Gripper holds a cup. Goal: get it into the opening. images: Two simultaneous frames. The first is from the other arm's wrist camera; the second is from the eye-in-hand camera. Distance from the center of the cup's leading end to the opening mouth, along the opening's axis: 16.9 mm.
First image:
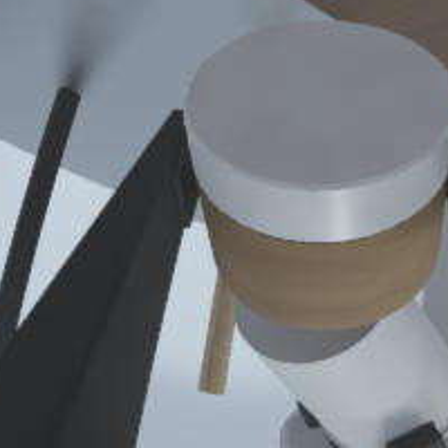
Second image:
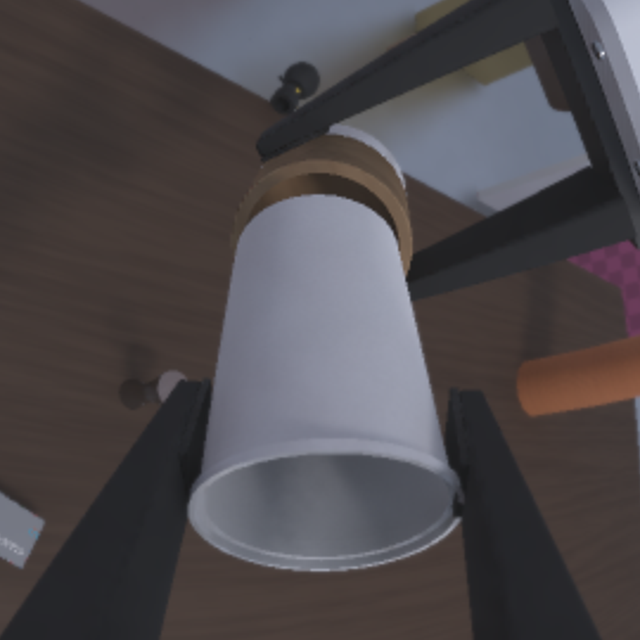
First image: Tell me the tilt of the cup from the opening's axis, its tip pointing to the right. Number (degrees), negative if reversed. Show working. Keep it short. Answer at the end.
Tip at (310, 291)
50 mm back along its center line: (375, 373)
If it were straight, that would be at (318, 384)
The difference has a component of 57.6 px to the right
At about 3.64 px/mm, that's 57.6 / 3.64 = 15.8 mm
Its tail end leans asin(15.8 / 50) = 18° that way, so its tip points to the left
Final answer: -18
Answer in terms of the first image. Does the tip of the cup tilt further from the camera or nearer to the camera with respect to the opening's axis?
nearer
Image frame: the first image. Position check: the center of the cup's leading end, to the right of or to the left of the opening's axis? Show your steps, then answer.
Tip at (310, 291), opening at (325, 238)
Gap along the axis ≈ 16.9 mm
Pushed straight in, it lands at (307, 246)
Its miss has a component of 18.6 px to the left
Scale that way ≈ 4.85 px/mm
Offset = 18.6 / 4.85 = 3.8 mm
Final answer: left
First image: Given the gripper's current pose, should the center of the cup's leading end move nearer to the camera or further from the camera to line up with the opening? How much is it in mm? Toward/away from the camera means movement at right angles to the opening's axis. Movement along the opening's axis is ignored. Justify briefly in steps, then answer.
The first image: tip at (310, 291), opening at (325, 238)
The second image: tip at (317, 259), opening at (320, 248)
Let g be the gap along the axis, d the offset away from the first image's camera, and s the offset to the right in the first image
s ≈ -3.8 mm
In the first image it looks 12.3 mm out along the axis: 0.63 g - 0.78 d - 0.02 s = 12.3
In the second image it looks 2.8 mm out along the axis: 0.4 g + 0.47 d + 0.78 s = 2.8
Solving: g = 16.8 mm, d = -2.1 mm
Final answer: further, 2.1 mm
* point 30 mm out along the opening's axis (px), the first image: (328, 313)
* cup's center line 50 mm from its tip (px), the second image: (323, 443)
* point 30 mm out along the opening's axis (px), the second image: (310, 302)
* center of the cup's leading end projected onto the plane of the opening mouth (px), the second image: (322, 232)
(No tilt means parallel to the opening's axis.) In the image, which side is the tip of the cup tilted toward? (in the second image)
Left
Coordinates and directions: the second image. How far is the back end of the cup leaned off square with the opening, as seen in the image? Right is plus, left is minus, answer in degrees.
8°
